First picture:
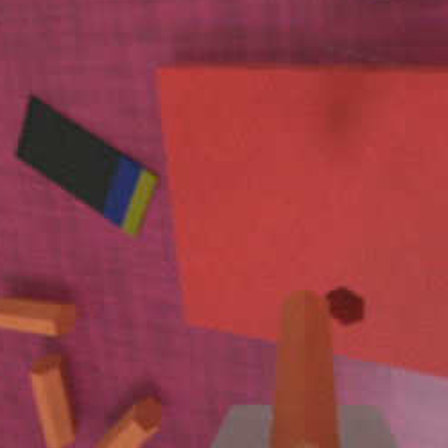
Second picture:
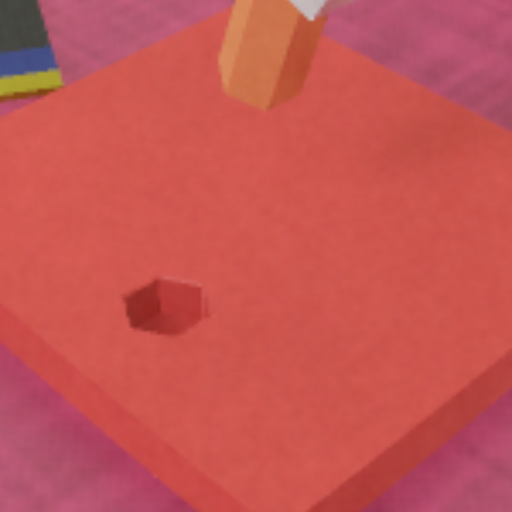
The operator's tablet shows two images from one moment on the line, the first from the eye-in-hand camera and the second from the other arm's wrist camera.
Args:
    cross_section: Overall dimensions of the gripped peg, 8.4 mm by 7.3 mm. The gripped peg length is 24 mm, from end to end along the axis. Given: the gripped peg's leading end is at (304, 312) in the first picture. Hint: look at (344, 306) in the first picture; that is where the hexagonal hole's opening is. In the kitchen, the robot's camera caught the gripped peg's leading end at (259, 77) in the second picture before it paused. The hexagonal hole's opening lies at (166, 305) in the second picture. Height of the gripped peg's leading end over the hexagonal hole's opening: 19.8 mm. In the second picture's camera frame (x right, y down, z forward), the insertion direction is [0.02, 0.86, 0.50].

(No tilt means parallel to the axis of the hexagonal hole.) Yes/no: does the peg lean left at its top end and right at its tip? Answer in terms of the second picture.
no
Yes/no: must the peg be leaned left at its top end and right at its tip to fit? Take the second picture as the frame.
yes
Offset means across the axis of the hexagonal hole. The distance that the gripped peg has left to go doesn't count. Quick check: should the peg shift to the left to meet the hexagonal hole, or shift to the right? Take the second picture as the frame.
It should shift to the left.
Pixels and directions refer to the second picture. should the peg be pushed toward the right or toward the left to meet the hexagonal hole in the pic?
toward the left
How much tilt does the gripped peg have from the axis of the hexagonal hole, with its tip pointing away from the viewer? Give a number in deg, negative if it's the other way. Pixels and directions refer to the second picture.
14
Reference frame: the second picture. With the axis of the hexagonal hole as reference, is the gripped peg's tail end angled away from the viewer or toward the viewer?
Toward
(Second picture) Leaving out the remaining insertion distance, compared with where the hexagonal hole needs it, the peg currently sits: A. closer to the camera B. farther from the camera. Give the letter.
B
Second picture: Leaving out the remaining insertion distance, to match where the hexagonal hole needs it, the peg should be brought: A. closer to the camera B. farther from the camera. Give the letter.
A
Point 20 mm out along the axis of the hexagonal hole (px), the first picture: (314, 387)
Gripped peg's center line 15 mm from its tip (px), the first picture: (304, 395)
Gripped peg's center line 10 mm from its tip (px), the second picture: (282, 2)
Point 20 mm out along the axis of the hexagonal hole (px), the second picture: (158, 137)
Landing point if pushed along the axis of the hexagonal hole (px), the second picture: (258, 239)
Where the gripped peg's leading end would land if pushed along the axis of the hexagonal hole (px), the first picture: (337, 244)
